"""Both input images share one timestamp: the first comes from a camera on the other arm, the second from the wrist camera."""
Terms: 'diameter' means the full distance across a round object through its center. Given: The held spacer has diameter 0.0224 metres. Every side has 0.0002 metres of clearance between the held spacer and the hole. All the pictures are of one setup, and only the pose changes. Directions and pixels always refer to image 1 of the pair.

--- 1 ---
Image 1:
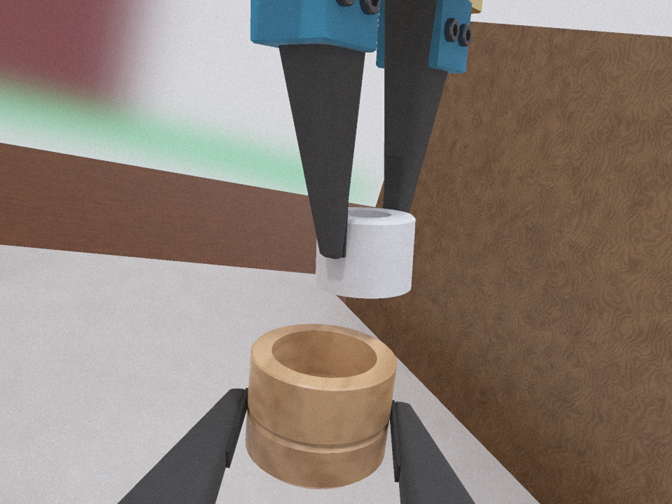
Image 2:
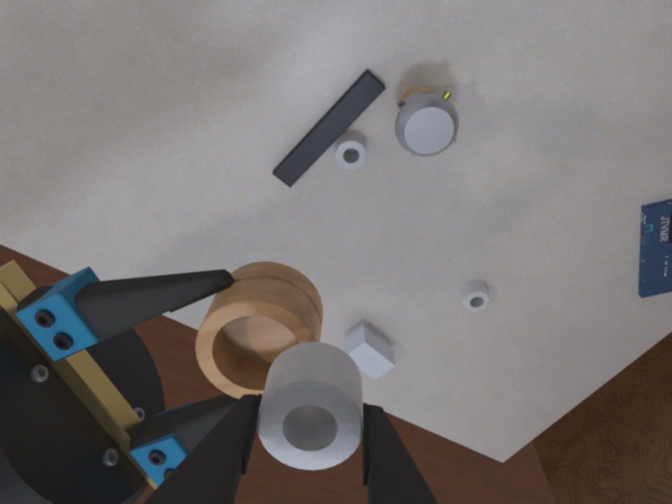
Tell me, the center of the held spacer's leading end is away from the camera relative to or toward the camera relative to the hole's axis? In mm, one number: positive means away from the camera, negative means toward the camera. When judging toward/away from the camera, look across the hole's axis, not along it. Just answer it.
+14.1

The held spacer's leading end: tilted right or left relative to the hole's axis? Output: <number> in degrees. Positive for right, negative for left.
+4

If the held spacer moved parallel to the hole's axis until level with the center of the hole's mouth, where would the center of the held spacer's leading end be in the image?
(357, 330)

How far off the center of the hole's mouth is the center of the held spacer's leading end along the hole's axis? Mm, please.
11.7 mm

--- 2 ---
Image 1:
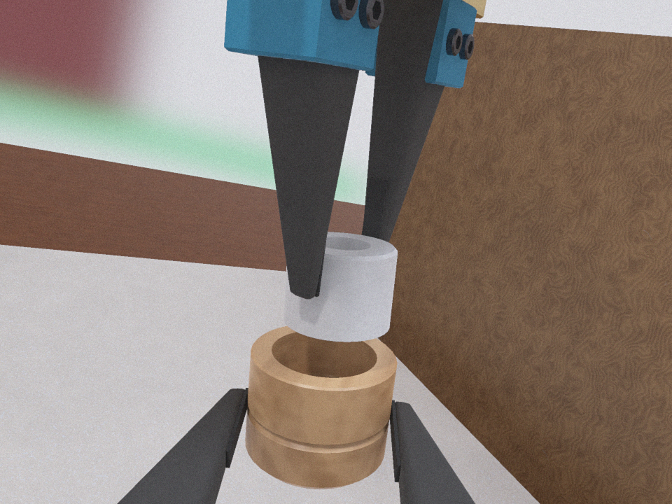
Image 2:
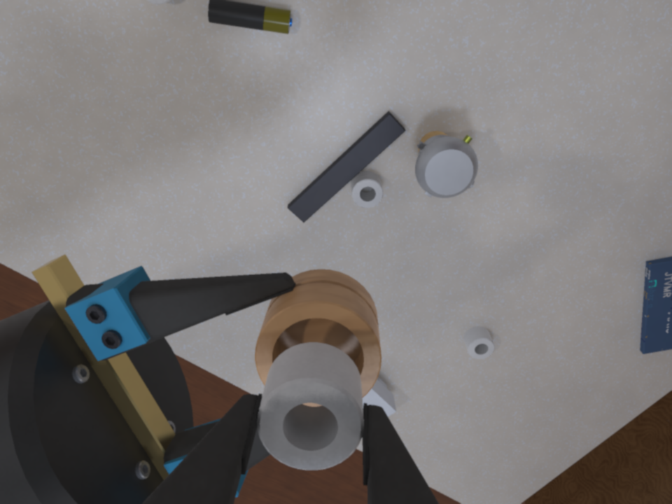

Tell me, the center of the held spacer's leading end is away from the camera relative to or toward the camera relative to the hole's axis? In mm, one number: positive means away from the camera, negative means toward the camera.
-1.4

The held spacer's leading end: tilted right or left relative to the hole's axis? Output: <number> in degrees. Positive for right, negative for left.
+1

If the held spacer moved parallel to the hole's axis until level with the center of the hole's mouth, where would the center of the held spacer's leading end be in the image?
(332, 355)

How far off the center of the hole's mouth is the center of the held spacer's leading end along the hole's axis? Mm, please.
8.1 mm

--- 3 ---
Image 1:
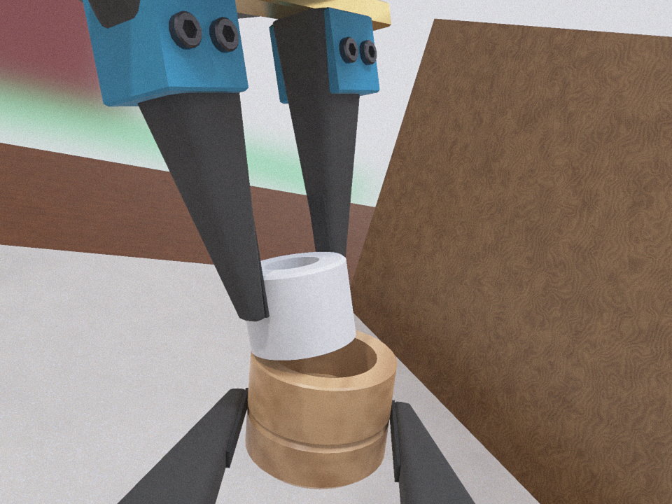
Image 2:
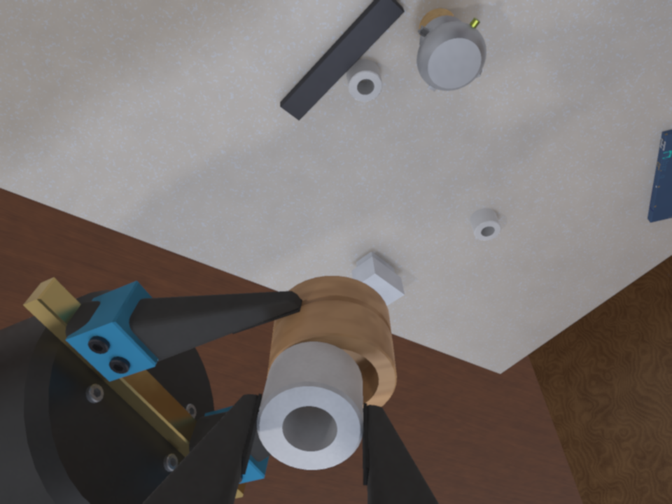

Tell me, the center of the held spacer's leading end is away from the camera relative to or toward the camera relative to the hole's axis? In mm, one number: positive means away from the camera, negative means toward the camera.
-1.9

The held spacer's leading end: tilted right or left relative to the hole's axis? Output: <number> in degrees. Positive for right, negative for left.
+13

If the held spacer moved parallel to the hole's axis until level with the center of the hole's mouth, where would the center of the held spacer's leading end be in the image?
(302, 353)

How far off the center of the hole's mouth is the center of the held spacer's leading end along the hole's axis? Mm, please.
3.3 mm

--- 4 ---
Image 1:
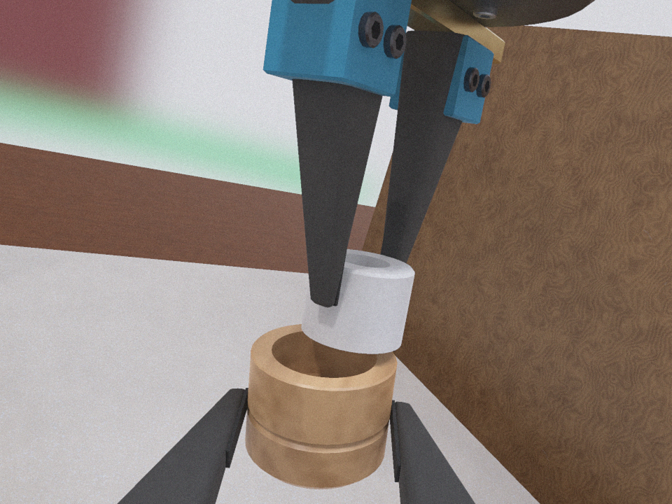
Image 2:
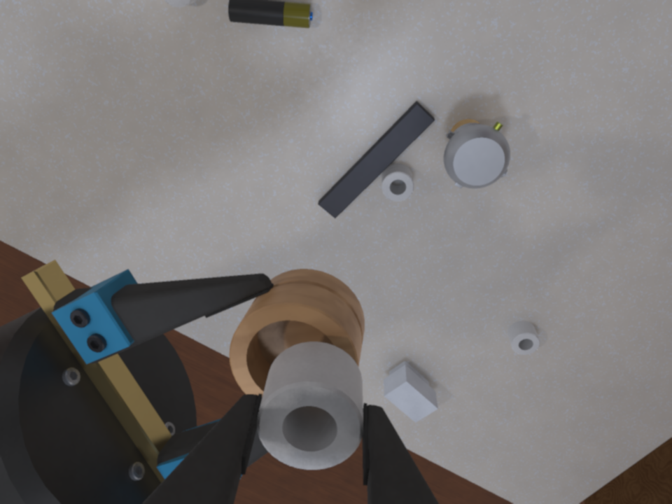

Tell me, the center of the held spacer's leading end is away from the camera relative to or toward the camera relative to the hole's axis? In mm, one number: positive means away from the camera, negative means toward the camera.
+4.0

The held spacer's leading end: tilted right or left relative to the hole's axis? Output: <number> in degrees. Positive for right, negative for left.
-3

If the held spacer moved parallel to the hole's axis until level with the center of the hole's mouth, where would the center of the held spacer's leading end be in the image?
(349, 347)

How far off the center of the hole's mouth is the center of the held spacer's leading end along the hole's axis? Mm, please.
3.3 mm
